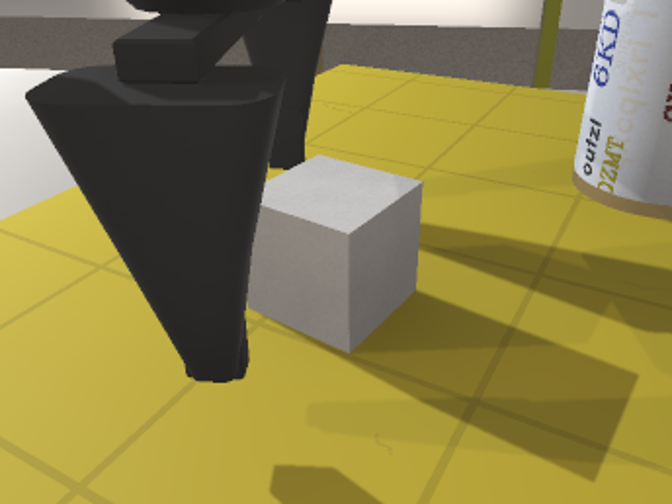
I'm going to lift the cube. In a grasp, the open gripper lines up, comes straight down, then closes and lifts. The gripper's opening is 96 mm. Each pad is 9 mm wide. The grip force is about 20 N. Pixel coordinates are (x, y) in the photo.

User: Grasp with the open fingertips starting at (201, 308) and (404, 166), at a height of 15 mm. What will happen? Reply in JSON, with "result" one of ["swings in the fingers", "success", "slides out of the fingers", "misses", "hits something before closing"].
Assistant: {"result": "success"}
